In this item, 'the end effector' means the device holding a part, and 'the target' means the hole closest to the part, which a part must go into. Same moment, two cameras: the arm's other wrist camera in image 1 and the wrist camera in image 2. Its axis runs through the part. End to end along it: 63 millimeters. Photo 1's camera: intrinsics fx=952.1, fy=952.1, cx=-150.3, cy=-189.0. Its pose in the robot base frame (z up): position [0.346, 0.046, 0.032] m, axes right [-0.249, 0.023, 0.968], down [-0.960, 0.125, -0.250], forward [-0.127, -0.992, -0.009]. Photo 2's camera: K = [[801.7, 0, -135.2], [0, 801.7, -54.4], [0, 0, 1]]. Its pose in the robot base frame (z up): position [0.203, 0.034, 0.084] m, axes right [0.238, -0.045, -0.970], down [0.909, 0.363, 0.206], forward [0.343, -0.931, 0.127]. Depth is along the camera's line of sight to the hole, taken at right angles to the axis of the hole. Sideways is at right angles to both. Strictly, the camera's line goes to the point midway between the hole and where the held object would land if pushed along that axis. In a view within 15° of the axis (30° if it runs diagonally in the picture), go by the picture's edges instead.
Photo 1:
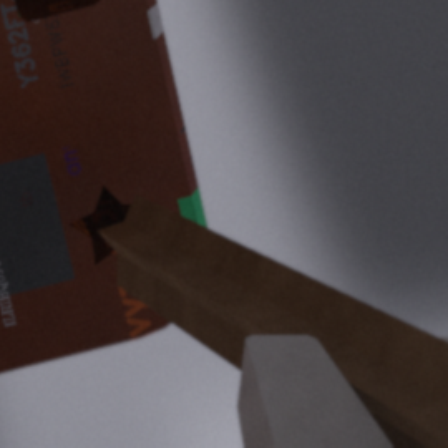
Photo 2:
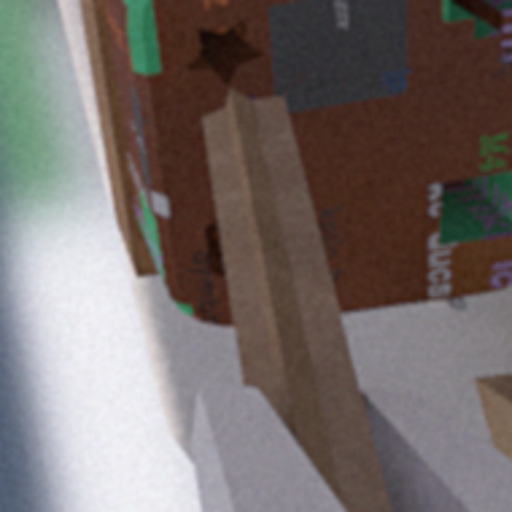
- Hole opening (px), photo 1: (112, 226)
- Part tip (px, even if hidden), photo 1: (136, 240)
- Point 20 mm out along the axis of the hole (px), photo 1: (165, 325)
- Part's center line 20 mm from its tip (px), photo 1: (229, 294)
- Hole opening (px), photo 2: (224, 51)
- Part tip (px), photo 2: (246, 111)
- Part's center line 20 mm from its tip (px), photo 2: (273, 242)
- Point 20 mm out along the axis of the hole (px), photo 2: (285, 131)
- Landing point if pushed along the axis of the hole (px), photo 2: (220, 74)
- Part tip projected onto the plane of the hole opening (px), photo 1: (113, 199)
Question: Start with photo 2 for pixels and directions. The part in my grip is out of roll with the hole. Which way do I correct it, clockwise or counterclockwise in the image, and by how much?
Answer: Counterclockwise, by 15°.
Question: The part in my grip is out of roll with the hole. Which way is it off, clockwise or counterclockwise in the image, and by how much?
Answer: Clockwise, by 15°.
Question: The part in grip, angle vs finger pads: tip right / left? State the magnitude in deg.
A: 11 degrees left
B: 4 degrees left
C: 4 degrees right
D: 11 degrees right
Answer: D
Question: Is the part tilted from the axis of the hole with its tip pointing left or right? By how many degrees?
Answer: 18 degrees right
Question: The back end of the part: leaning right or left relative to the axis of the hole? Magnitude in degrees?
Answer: 18 degrees left
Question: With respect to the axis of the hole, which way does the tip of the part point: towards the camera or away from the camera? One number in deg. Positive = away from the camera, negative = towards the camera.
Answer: -7
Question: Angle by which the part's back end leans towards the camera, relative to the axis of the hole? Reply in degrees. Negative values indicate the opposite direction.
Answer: -7
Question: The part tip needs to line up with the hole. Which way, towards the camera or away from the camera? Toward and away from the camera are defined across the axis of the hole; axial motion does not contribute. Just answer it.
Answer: Towards
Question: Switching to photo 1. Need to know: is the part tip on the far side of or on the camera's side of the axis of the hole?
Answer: Camera's side
